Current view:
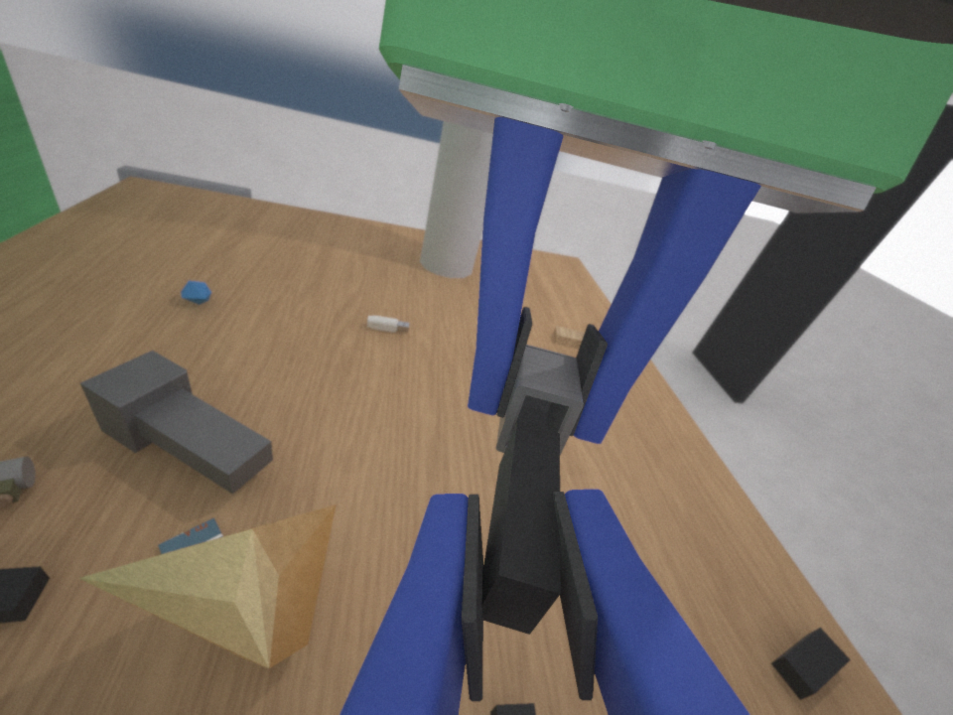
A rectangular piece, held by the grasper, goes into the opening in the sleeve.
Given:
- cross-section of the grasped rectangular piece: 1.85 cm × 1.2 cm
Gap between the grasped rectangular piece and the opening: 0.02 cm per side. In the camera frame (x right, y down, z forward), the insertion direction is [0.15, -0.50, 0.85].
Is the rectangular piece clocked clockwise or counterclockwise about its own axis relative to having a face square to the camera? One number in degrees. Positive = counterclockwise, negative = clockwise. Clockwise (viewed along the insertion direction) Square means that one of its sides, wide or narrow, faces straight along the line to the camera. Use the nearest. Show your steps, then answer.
Across its leading end, its midline runs from x=507, y=443 to x=548, y=455
Square to the camera, that would run from x=507, y=447 to x=549, y=452
So it's rolled about 14° clockwise
Final answer: -14
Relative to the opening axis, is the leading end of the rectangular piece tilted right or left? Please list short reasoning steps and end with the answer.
Leading end at x=528, y=449
30 mm back along its center line: x=520, y=548
If it were straight, that would be at x=523, y=544
The difference has a component of 3.6 px left
At about 4.56 px/mm, that's 3.6 / 4.56 = 0.8 mm
Its rear end leans asin(0.8 / 30) = 2° that way, so its leading end points right
Final answer: right
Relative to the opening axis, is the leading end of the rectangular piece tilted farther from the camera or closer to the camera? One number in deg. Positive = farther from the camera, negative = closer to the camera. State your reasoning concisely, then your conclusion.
Leading end at x=528, y=449
30 mm back along its center line: x=520, y=548
If it were straight, that would be at x=523, y=544
The difference has a component of 3.7 px farther from the camera
At about 2.84 px/mm, that's 3.7 / 2.84 = 1.3 mm
Its rear end leans asin(1.3 / 30) = 2° that way, so its leading end points closer to the camera
Final answer: -2
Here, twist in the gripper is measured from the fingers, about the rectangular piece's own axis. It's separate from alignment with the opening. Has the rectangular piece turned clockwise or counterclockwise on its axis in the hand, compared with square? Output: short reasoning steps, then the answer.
Across its leading end, its midline runs from x=507, y=443 to x=548, y=455
Square in the fingers, that would run from x=507, y=448 to x=549, y=451
So it's rolled about 17° clockwise
Final answer: clockwise
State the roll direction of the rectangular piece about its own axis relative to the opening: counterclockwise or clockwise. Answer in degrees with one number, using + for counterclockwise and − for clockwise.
-1
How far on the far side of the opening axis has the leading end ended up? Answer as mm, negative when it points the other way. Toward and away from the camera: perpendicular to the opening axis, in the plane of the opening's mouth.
4.1
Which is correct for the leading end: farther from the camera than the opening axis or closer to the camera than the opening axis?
farther
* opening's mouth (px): x=537, y=428
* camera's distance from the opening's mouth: 12.1 cm
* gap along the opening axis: 4.7 mm
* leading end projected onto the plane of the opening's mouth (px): x=528, y=438
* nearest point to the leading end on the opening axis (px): x=537, y=439
